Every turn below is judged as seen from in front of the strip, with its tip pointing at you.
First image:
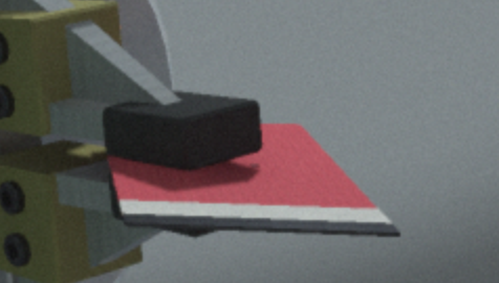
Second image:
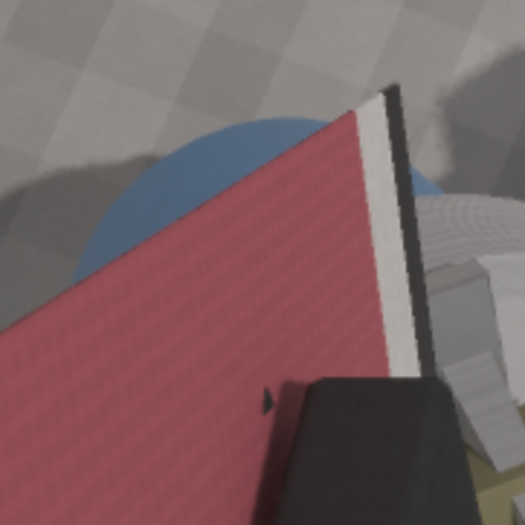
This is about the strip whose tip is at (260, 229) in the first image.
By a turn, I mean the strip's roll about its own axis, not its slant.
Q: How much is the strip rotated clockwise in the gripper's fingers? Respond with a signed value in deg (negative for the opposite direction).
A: +7

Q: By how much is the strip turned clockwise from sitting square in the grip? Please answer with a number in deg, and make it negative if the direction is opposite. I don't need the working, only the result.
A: +7
